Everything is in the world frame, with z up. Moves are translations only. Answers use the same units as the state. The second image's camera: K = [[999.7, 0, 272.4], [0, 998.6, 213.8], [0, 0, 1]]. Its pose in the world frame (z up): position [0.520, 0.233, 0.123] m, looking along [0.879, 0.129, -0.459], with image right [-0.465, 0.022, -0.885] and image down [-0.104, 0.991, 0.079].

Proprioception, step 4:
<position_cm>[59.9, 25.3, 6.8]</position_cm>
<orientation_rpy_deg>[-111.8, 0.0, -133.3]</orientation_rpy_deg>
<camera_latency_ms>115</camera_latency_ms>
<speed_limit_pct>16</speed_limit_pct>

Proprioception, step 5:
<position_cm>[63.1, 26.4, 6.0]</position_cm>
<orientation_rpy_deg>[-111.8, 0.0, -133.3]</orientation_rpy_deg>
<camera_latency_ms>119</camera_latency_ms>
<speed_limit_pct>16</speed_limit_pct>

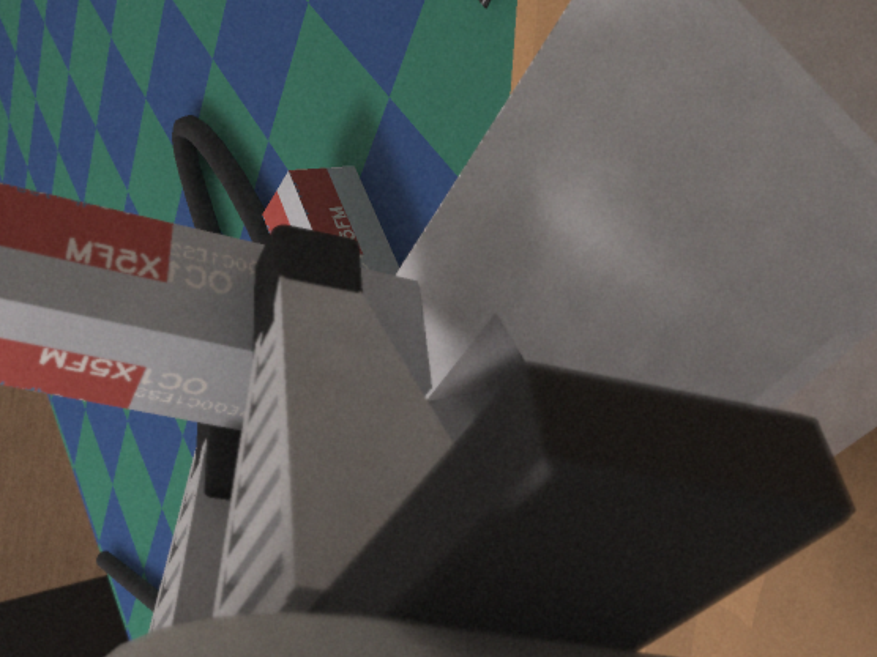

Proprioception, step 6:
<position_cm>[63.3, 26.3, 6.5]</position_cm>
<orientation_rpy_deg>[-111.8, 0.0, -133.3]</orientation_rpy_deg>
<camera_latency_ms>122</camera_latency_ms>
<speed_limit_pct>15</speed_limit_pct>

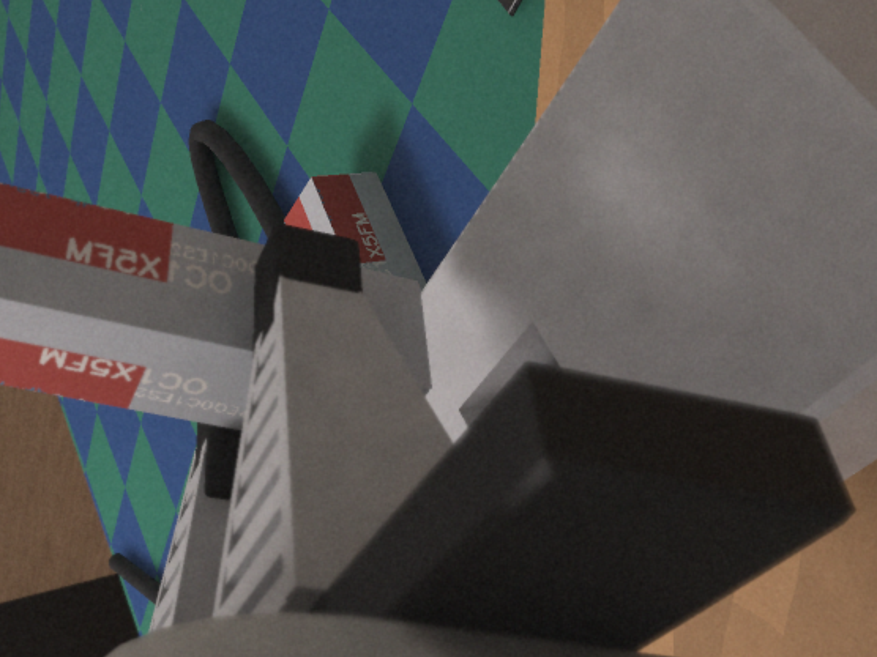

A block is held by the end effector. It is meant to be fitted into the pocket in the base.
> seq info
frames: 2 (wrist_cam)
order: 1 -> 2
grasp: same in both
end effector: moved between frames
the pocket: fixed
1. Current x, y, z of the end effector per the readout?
[63.3, 26.3, 6.5]

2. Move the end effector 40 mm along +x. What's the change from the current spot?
[4.0, 0.0, 0.0]
